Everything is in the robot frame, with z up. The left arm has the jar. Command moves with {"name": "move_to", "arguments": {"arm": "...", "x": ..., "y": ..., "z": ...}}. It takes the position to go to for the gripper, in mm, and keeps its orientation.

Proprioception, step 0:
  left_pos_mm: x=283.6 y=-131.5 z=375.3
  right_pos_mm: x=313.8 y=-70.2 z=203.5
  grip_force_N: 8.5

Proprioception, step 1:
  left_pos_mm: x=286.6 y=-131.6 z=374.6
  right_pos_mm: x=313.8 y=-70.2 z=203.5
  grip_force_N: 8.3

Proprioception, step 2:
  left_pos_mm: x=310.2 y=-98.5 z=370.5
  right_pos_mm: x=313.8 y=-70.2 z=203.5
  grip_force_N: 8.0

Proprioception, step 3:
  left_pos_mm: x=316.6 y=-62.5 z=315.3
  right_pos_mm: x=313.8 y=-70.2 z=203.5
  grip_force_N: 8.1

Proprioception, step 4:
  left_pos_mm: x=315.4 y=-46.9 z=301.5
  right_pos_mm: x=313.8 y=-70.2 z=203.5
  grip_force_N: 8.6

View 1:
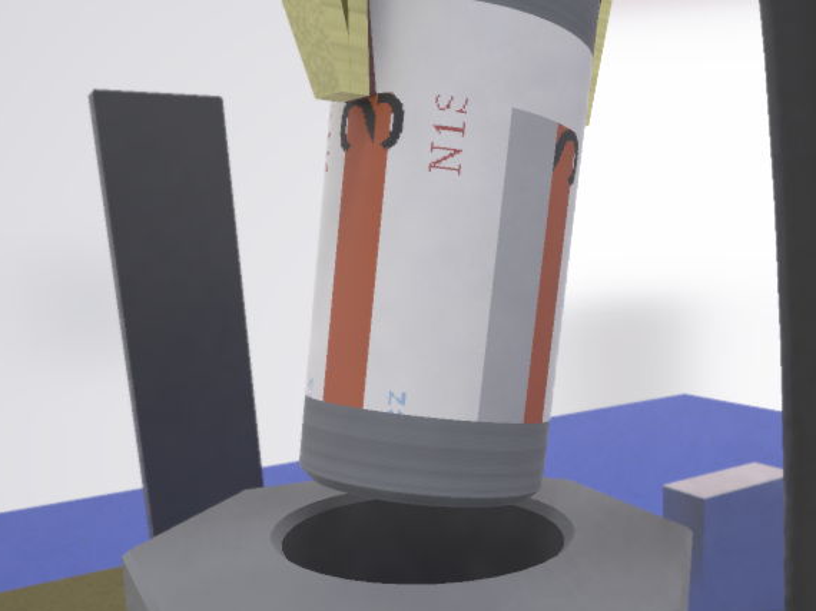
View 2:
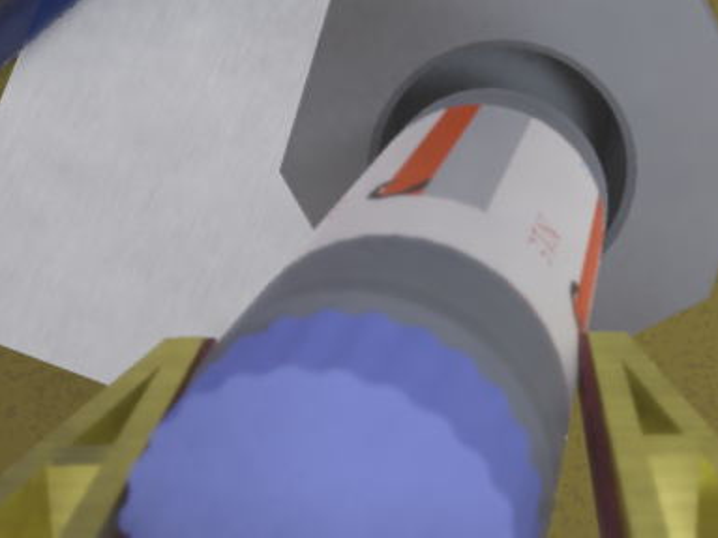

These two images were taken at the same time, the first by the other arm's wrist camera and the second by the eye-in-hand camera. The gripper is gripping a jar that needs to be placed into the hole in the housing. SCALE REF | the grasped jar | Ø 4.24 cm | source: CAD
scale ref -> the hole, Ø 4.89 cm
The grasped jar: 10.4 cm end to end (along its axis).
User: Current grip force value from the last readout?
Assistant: 8.6 N

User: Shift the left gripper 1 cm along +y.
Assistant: {"name": "move_to", "arguments": {"arm": "left", "x": 315.4, "y": -36.9, "z": 301.5}}
